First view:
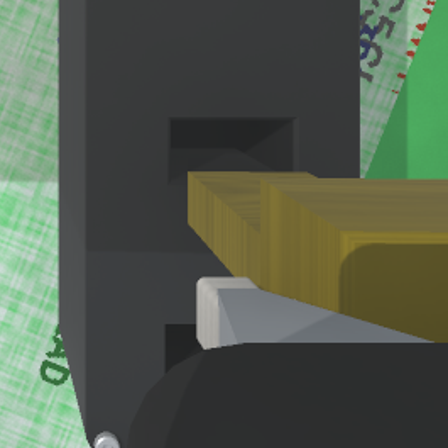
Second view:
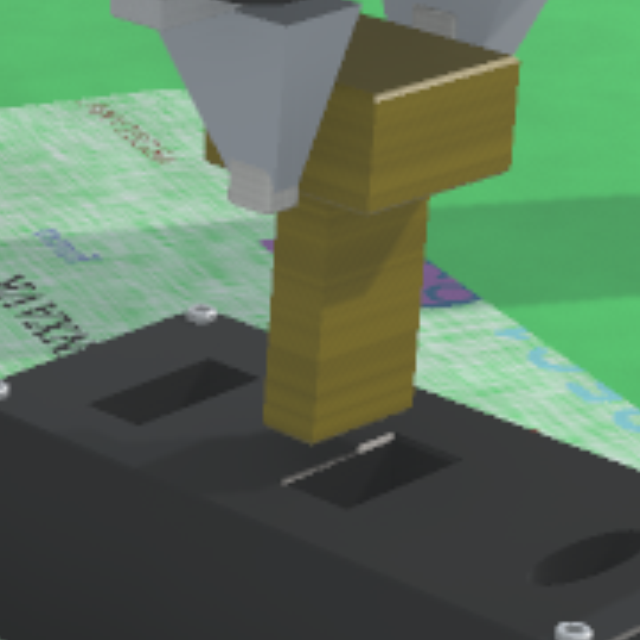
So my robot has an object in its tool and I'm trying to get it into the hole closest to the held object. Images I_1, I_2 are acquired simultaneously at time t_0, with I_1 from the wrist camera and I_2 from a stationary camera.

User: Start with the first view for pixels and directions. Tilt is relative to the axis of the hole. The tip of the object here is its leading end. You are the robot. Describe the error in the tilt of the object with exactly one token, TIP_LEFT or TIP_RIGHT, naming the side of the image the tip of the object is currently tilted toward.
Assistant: TIP_RIGHT
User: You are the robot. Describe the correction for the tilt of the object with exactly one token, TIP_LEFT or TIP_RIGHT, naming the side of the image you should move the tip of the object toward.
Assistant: TIP_LEFT
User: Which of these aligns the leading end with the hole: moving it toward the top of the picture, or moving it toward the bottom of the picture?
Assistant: Up
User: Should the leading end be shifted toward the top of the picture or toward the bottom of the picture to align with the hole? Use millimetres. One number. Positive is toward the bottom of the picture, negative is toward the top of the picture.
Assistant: -9
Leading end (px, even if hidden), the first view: (245, 196)
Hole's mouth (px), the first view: (233, 151)
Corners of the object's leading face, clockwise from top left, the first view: (190, 174), (300, 175), (300, 217), (191, 216)
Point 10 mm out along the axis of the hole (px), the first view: (251, 162)
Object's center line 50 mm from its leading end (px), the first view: (379, 299)
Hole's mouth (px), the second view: (370, 469)
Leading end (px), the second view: (337, 420)
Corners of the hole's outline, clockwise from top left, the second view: (283, 480), (393, 434), (457, 459), (346, 506)
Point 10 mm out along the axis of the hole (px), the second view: (373, 422)
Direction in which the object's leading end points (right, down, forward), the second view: [-0.01, 0.93, 0.37]
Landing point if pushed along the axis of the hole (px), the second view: (335, 454)
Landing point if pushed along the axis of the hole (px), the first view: (232, 186)
